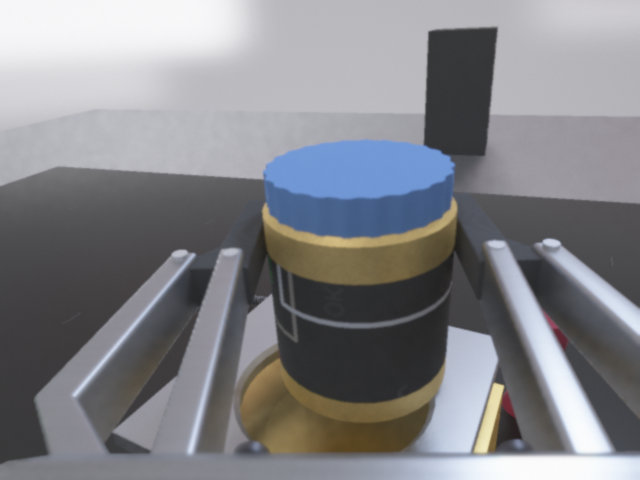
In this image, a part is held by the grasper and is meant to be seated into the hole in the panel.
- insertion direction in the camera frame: [0.05, 0.91, 0.40]
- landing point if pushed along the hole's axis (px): (361, 365)
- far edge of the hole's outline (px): (334, 332)
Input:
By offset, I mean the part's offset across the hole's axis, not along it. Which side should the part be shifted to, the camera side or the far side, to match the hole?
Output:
The camera side, 13 mm.
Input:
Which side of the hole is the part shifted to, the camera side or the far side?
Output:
The far side, 13 mm.
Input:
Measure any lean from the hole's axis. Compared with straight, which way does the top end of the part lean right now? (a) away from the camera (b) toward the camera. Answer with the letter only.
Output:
b
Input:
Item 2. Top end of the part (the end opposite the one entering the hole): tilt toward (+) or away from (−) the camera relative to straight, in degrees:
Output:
2°
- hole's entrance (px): (333, 387)
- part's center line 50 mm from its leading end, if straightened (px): (360, 251)
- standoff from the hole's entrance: 1 mm
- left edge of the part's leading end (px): (286, 364)
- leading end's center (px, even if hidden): (361, 362)
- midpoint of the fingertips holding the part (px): (357, 212)
